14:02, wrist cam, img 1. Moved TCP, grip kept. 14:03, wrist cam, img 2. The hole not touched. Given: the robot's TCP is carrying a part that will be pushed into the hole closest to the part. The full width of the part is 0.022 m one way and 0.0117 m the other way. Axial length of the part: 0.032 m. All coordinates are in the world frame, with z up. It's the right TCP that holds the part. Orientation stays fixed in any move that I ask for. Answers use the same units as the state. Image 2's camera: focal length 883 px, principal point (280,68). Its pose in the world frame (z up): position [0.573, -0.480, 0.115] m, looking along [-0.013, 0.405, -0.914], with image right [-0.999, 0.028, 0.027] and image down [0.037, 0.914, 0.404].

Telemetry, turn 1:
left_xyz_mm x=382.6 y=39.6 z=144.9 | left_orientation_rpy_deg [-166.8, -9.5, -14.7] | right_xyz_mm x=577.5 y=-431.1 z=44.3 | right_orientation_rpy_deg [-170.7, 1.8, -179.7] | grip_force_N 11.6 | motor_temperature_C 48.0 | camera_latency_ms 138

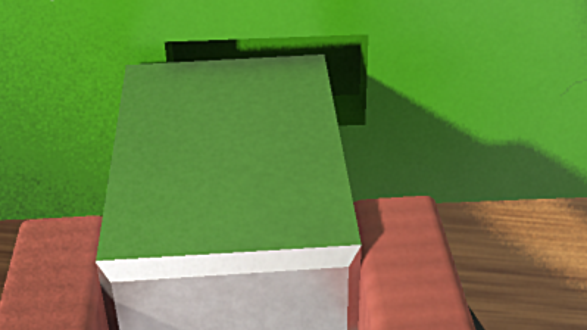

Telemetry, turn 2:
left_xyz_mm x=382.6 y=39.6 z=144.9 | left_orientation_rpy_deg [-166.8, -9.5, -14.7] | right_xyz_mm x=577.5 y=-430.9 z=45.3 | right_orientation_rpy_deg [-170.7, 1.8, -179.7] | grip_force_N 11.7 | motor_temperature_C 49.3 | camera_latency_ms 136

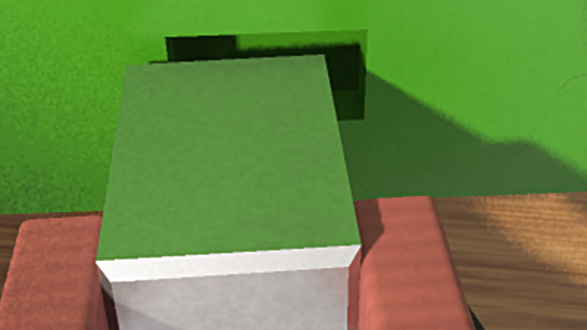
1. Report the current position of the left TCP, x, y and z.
x=382.6 y=39.6 z=144.9
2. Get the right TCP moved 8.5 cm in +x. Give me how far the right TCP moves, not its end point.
x=85.0 y=0.0 z=0.0
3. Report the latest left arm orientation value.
[-166.8, -9.5, -14.7]
